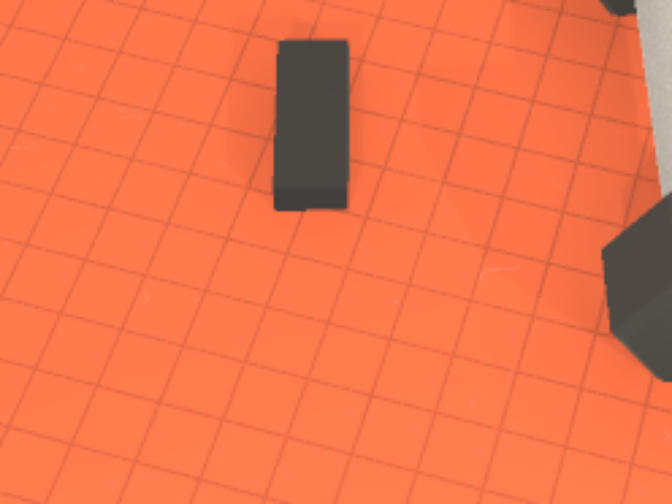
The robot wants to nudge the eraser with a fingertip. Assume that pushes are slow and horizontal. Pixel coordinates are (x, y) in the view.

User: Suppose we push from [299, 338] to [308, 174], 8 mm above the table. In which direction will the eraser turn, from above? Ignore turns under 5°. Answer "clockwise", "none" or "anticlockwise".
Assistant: none
